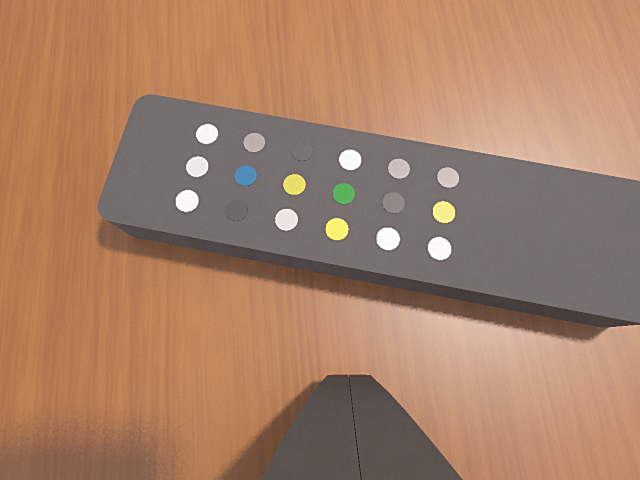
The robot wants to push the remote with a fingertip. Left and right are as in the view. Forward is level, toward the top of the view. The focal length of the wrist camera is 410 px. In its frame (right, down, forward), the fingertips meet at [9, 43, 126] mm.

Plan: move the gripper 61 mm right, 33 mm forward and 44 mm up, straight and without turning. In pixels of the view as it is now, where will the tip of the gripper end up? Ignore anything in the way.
[626, 239]

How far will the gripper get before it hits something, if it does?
All the way

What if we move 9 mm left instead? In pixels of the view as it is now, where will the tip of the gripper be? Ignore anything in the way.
[318, 379]

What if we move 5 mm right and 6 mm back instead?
[365, 401]
